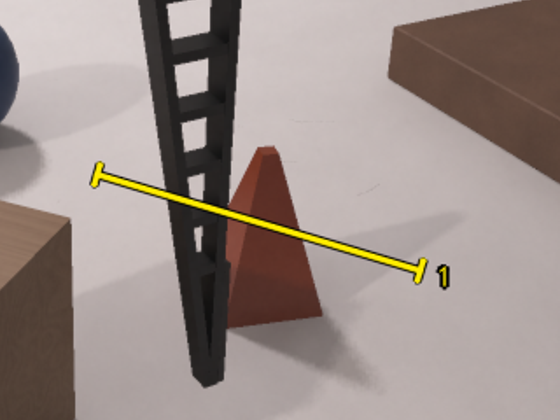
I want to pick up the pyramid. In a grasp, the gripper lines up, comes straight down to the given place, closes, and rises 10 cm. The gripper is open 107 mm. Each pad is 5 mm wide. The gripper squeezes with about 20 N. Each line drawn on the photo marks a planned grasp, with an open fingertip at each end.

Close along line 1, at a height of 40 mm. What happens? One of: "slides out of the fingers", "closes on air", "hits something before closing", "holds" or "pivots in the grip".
closes on air
